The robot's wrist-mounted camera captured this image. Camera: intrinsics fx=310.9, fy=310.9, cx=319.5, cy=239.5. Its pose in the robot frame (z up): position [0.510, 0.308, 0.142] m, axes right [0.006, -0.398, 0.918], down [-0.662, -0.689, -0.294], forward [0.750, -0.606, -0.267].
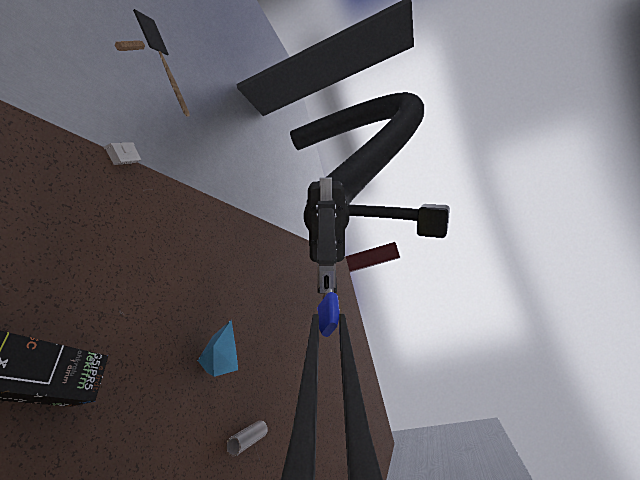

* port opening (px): (326, 282)
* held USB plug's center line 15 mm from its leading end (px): (328, 311)
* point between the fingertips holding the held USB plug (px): (328, 321)
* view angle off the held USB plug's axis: 39 degrees
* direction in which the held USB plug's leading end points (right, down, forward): [-0.02, -0.50, 0.87]
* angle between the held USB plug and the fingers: 6 degrees
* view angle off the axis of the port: 24 degrees
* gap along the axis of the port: 2.9 mm
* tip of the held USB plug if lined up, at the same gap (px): (326, 284)
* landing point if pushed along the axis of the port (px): (327, 291)
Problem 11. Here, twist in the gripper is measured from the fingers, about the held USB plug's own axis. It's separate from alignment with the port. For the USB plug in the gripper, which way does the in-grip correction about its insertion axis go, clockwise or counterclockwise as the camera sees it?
counterclockwise
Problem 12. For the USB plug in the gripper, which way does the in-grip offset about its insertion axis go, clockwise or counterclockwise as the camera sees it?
clockwise
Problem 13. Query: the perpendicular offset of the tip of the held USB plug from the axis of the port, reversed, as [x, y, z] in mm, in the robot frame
[2.4, 4.8, 1.7]
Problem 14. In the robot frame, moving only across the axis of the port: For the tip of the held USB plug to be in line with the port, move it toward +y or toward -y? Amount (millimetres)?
+y, 4.8 mm
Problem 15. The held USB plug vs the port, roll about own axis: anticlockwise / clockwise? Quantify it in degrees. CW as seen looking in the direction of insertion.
clockwise, 32 degrees
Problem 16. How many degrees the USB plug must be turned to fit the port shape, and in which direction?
32° counterclockwise
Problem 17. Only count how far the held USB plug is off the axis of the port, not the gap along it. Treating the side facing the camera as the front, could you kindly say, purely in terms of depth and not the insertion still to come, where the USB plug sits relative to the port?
Behind it
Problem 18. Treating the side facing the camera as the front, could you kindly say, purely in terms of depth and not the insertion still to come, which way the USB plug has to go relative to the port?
Toward the front
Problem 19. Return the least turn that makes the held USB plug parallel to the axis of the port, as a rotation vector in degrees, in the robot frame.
[-1, 3, -13]
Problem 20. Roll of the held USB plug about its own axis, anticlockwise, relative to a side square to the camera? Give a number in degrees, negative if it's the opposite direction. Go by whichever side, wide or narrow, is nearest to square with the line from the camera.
-34
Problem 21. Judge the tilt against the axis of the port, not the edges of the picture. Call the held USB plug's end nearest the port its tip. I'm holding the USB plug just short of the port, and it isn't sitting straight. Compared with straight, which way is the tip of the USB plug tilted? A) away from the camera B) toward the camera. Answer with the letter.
B
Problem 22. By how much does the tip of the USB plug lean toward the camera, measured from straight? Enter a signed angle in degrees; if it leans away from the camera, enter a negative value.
13°
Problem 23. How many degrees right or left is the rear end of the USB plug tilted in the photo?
2° right.
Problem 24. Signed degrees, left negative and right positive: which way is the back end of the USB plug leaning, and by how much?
+2°
